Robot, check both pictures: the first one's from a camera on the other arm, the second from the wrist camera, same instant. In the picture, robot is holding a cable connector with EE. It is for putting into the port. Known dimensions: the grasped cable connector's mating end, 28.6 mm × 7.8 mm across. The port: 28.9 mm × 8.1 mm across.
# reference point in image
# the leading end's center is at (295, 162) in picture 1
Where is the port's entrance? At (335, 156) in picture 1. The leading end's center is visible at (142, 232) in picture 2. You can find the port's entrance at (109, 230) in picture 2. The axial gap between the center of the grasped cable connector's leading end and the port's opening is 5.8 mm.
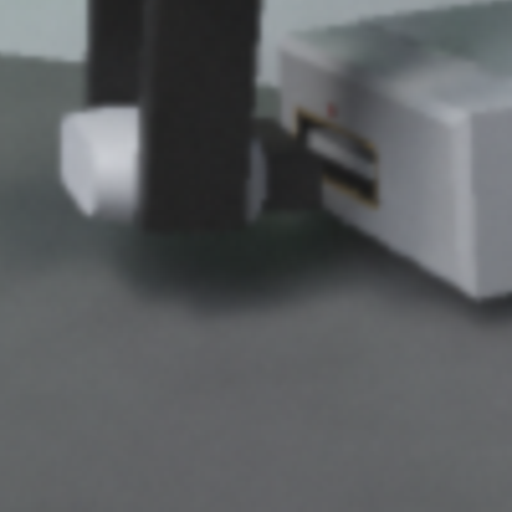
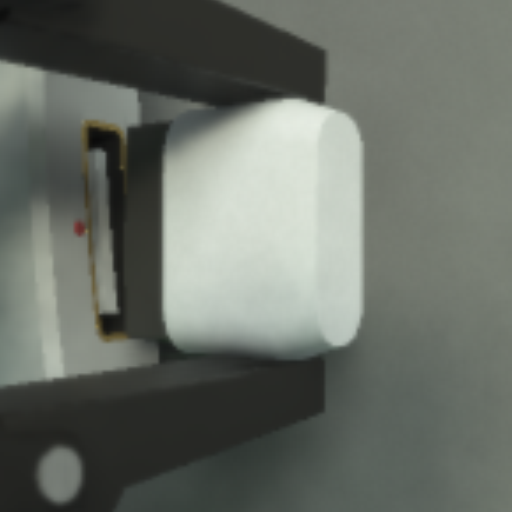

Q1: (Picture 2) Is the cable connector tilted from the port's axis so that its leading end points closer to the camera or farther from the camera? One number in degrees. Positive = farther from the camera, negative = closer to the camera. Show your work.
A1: If it were straight, the cable connector would be seen about 54° from end-on
It's seen about 46° from end-on
Its back end leans 54 - 46 = 8° closer to the camera, so its leading end points farther from the camera
Answer: 8
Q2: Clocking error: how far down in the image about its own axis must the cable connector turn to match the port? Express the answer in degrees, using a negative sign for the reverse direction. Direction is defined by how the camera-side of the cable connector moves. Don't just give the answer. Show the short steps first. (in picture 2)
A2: Across its leading end, its midline runs from (143, 337) to (145, 128)
Matched to the port, that would run from (143, 337) to (145, 128)
So it's rolled about 0°
Answer: 0
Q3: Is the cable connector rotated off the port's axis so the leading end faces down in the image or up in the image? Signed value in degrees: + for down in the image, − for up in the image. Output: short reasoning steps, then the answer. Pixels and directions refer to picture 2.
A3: Leading end at (142, 232)
30 mm back along its center line: (324, 228)
If it were straight, that would be at (337, 201)
The difference has a component of 24.9 px down in the image
At about 8.28 px/mm, that's 24.9 / 8.28 = 3.0 mm
Its back end leans asin(3.0 / 30) = 6° that way, so its leading end points up in the image
Answer: -6
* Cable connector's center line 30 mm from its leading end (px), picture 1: (92, 164)
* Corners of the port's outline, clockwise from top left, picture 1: (295, 109), (375, 150), (377, 206), (298, 161)
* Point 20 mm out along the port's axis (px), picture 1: (206, 178)
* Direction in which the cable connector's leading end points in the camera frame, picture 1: [0.89, -0.05, 0.45]
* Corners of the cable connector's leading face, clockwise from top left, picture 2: (125, 124), (163, 131), (162, 335), (124, 339)
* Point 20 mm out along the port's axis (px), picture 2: (227, 209)
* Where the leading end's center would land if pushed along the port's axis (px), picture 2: (111, 237)
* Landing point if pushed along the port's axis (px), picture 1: (332, 155)
